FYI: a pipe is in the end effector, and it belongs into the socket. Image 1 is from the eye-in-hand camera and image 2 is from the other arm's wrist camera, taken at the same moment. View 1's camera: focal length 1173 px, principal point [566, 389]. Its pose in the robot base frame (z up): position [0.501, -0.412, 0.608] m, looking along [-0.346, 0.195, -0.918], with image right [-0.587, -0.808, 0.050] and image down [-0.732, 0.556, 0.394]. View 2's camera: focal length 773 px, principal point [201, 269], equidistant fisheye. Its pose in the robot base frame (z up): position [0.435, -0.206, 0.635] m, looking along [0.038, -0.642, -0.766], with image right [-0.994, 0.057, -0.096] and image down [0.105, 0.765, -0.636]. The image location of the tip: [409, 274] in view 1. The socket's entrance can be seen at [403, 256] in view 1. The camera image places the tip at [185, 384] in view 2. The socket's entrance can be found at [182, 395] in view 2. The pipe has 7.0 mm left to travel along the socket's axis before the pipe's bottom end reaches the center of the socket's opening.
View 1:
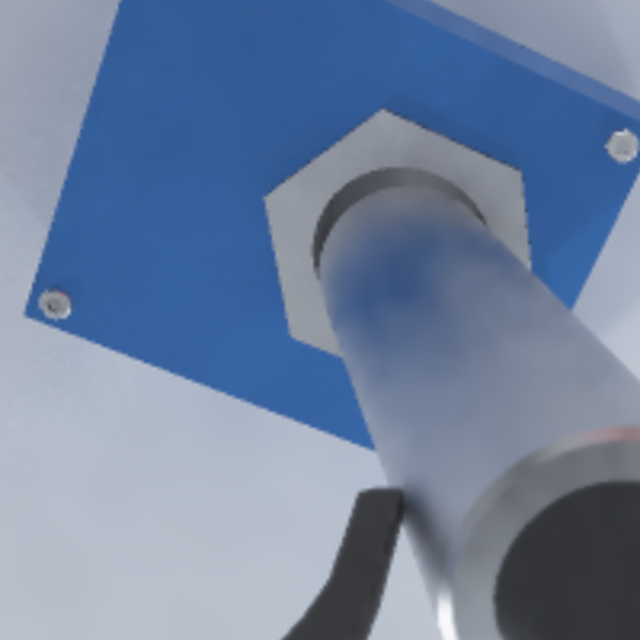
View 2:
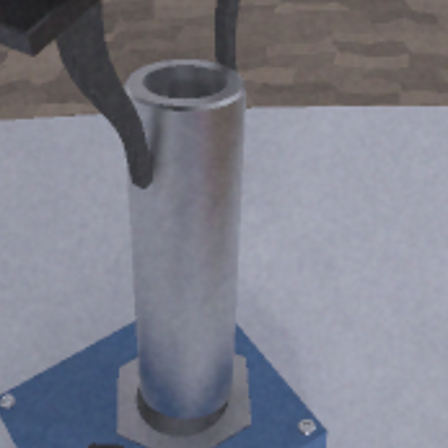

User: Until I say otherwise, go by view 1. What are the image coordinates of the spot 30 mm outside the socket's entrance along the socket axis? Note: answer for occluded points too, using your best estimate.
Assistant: [390, 307]
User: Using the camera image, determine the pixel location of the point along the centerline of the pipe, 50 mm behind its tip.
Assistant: [463, 359]
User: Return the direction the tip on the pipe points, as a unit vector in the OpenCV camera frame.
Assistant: [-0.29, -0.35, 0.89]
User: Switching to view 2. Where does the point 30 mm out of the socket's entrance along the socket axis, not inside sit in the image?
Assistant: [172, 351]
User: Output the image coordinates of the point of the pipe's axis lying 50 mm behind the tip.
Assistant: [185, 278]
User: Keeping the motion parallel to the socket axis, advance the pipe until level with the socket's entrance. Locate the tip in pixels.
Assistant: [188, 393]
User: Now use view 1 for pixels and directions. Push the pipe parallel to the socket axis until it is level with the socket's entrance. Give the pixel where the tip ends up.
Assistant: [411, 263]
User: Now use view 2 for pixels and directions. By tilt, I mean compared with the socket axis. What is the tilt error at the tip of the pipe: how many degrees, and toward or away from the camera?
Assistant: 11° toward the camera
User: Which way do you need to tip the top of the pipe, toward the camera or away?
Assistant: toward
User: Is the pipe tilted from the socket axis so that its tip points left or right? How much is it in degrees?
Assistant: Left, 8°
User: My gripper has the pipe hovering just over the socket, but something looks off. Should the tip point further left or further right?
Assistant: Further right.
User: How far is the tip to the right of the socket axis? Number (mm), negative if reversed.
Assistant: +2
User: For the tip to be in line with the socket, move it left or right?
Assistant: Left
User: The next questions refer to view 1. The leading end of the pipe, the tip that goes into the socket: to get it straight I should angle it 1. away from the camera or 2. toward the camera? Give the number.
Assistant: 2
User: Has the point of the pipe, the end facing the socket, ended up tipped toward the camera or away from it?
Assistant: Away from it
